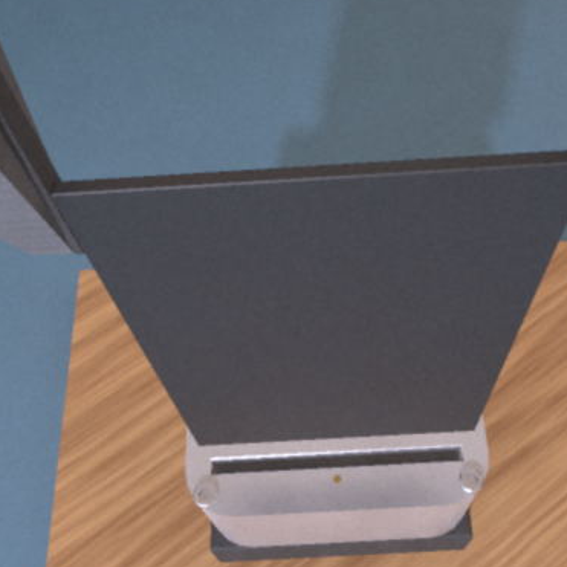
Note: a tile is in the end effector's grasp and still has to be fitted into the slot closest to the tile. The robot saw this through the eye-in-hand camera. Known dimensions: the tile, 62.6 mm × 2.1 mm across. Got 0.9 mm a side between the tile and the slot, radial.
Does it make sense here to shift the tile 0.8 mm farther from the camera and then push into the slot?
Yes. It's already straight, so go ahead.

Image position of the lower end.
(335, 434)

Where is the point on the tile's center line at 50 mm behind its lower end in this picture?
(330, 341)

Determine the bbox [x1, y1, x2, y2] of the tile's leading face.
[201, 422, 471, 446]

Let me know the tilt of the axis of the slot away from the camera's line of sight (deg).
16°

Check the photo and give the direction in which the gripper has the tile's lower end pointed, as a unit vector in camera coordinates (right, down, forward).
[0.04, 0.46, 0.88]

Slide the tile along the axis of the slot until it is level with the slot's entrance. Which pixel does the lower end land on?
(337, 463)
